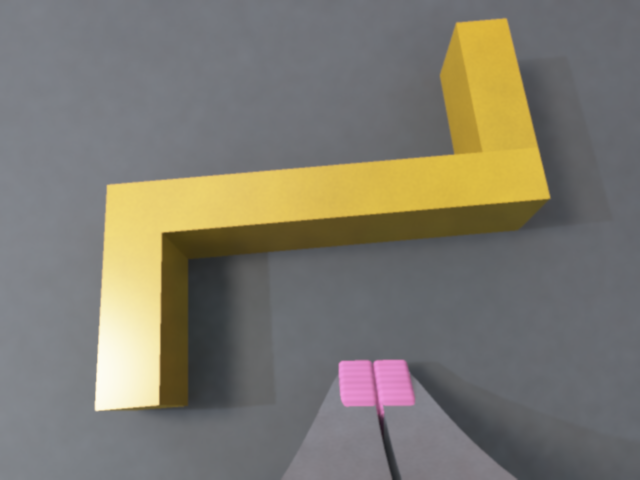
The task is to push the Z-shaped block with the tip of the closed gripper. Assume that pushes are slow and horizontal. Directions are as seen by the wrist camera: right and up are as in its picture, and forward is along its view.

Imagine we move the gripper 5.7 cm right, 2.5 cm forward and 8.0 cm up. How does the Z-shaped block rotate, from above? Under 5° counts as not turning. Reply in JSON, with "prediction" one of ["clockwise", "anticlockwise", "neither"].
{"prediction": "anticlockwise"}

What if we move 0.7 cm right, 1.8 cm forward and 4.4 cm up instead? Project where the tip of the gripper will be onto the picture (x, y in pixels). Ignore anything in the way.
(390, 220)

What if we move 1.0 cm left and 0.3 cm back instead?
(335, 385)
